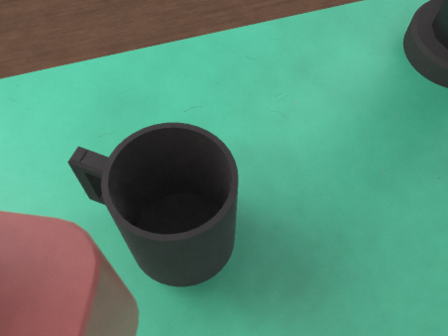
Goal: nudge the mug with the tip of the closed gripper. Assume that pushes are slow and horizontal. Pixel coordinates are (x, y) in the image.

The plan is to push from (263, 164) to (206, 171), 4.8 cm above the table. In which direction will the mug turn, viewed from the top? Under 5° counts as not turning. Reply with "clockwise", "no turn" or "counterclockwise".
counterclockwise
